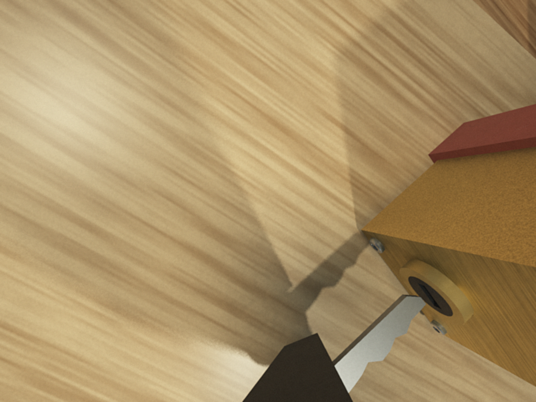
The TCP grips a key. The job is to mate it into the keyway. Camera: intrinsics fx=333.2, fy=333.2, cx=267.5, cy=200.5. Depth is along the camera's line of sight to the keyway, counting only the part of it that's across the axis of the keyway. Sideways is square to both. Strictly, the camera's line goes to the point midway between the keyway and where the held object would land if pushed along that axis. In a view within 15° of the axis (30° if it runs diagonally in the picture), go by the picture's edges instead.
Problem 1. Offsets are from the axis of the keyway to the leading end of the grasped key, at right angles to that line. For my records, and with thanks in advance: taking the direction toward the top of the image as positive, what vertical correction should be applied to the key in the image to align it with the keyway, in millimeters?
-1 mm
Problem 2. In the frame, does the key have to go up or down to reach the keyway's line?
It has to go down in the frame.
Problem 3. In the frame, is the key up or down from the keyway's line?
It's up from the line in the frame.
